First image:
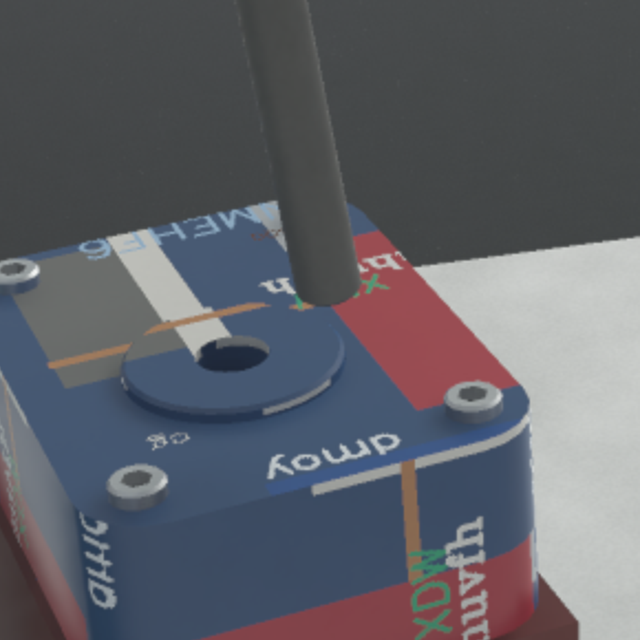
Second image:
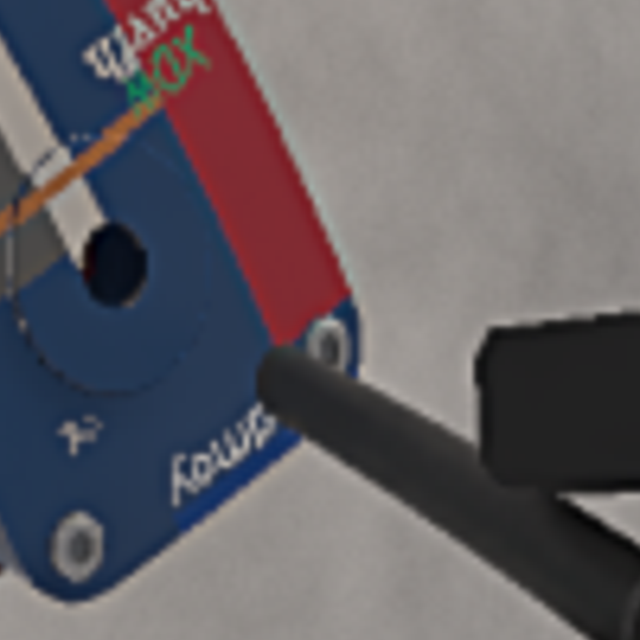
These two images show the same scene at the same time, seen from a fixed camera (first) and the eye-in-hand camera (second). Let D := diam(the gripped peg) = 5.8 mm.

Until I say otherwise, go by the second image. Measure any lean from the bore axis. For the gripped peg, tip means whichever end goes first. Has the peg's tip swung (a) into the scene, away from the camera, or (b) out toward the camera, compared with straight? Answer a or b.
a
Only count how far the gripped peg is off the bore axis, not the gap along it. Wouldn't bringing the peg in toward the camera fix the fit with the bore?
Yes
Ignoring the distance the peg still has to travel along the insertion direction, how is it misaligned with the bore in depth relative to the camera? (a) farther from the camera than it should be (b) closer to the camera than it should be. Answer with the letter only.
a
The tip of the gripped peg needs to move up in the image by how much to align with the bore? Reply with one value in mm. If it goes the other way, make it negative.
6.0
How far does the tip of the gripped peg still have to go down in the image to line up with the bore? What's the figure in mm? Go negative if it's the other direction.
-6.0
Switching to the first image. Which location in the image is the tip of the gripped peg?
(329, 292)
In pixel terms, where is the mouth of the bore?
(232, 353)
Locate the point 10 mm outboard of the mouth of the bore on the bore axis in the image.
(222, 257)
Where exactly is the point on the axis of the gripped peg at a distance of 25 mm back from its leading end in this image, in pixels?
(278, 38)
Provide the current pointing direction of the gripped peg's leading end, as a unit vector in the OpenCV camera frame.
[0.15, 0.87, 0.47]
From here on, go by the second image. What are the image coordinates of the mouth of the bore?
(114, 265)
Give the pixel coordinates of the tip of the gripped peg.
(281, 380)
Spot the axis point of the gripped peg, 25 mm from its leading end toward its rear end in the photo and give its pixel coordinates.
(419, 463)
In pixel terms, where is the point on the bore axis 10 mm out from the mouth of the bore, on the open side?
(164, 273)
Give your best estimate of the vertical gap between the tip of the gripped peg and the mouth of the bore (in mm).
10.8 mm
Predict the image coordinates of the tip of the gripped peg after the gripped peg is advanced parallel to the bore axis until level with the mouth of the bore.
(223, 364)
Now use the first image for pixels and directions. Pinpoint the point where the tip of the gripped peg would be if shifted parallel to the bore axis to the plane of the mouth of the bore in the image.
(338, 399)
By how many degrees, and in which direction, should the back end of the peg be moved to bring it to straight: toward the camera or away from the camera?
4°, away from the camera
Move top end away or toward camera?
away
